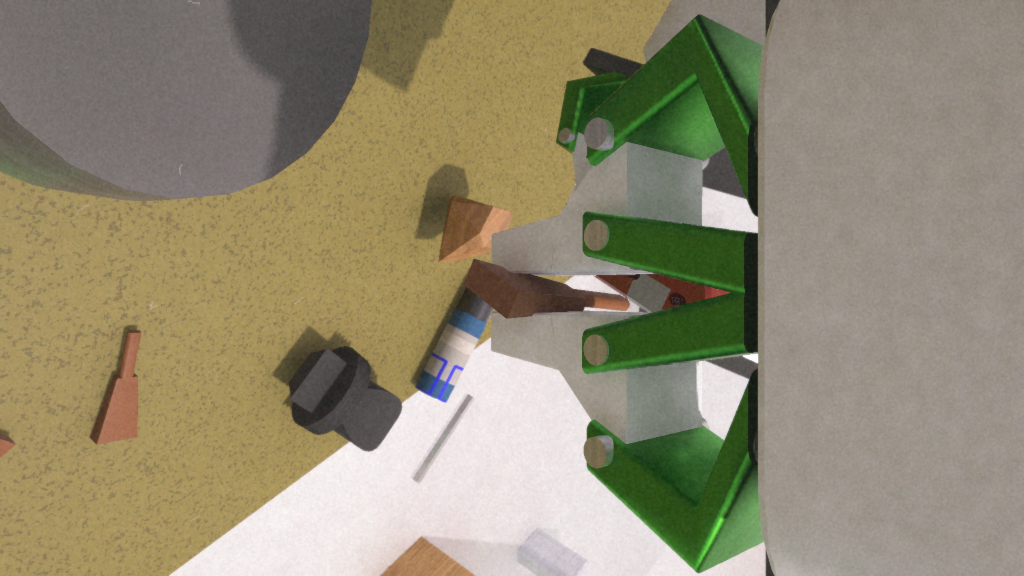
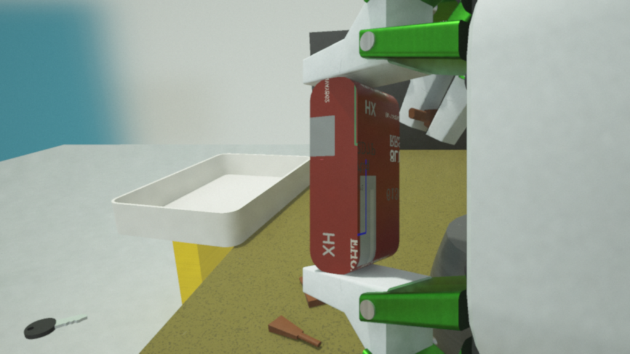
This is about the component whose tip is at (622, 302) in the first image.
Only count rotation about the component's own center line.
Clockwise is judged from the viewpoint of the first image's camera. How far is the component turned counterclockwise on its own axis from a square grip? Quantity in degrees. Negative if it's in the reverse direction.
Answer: -27
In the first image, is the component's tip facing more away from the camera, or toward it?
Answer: Away
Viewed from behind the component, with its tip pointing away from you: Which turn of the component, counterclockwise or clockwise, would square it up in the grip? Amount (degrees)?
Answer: Counterclockwise, 27 degrees
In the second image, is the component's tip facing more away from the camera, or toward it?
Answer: Toward
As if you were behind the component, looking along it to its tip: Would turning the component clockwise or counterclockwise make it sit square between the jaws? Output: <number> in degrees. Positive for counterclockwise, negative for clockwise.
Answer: +27
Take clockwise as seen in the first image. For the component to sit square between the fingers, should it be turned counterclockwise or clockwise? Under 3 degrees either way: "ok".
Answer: Counterclockwise
